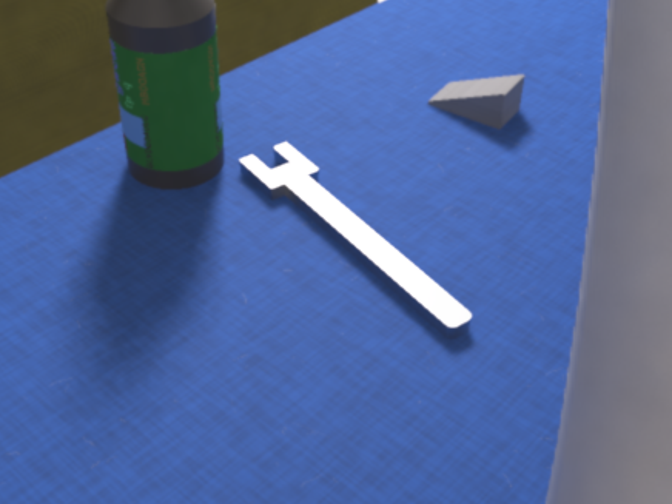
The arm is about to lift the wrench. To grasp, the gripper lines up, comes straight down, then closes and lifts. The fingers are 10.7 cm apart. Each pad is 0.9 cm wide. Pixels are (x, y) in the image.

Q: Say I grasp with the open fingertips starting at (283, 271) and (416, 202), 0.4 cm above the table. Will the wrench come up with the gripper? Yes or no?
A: Yes
